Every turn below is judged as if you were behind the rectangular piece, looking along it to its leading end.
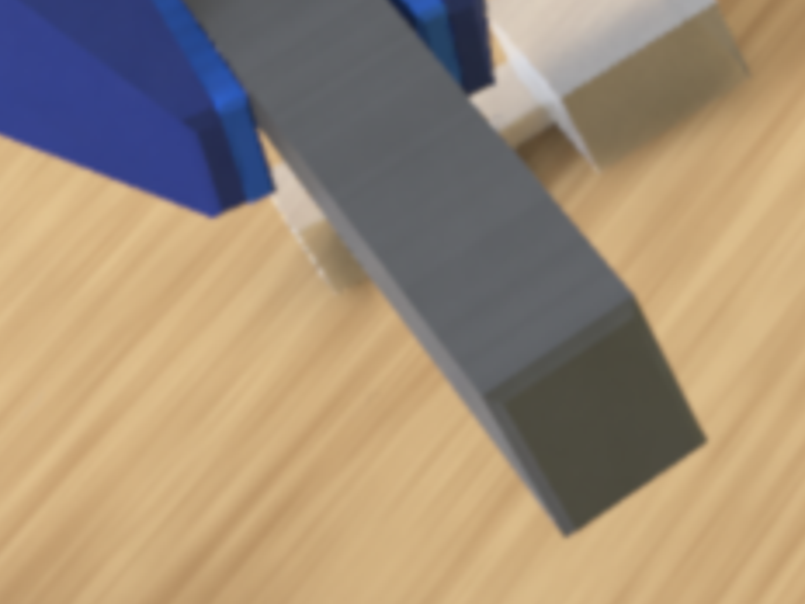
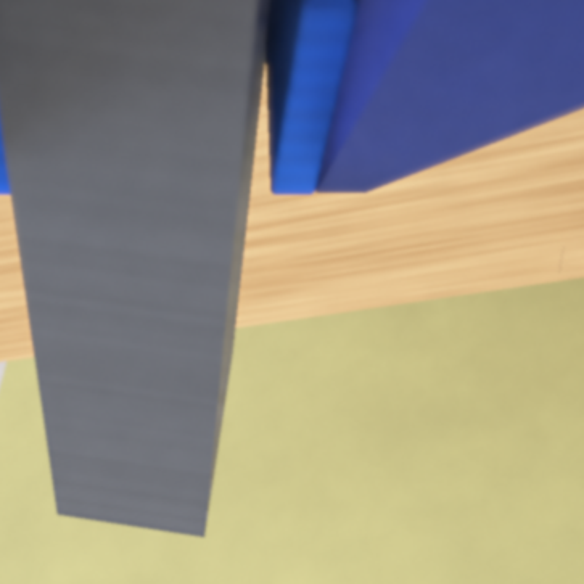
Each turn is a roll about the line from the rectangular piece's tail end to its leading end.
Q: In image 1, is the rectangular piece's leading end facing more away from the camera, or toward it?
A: toward
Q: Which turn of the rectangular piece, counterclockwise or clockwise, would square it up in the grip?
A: counterclockwise
